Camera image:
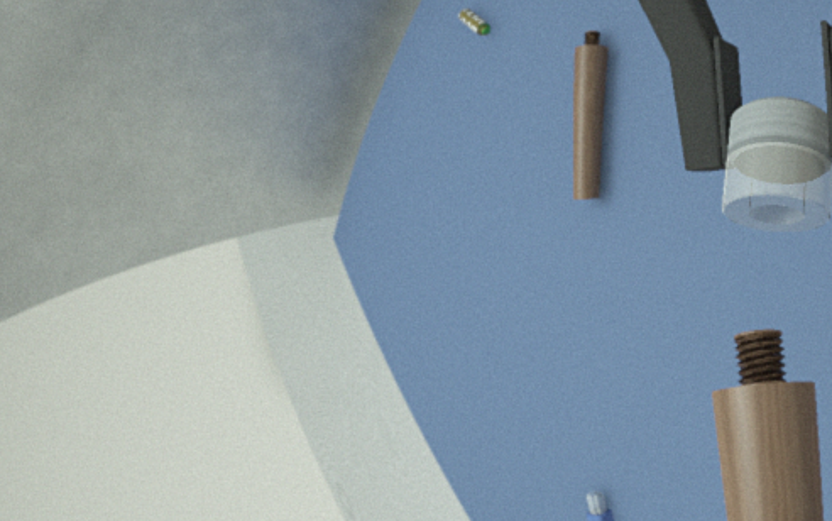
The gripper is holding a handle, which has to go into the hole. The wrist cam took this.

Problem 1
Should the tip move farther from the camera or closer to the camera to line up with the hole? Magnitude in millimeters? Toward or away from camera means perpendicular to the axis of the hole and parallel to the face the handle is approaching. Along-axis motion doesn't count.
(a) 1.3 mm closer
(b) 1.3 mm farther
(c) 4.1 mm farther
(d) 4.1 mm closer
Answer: c
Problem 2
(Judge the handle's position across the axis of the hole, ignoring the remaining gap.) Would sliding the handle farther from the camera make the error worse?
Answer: No
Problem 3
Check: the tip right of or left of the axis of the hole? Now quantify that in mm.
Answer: left, 1.9 mm
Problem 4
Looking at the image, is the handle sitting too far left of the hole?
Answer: Yes
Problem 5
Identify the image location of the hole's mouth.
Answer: [776, 214]
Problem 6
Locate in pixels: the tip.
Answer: [758, 333]
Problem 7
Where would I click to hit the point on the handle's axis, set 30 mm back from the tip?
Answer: [772, 485]
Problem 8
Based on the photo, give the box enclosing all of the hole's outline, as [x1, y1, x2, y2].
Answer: [748, 204, 803, 224]
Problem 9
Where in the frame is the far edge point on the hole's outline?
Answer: [775, 224]
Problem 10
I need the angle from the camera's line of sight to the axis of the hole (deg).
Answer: 69°
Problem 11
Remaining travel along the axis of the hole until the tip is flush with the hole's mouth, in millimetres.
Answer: 26.8 mm
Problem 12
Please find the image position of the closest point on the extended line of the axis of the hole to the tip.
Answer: [767, 337]
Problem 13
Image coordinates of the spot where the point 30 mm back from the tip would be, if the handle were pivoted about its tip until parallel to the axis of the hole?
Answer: [747, 485]
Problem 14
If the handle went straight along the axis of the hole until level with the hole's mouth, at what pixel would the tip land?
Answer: [767, 207]
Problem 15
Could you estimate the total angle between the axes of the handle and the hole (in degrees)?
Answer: 10°
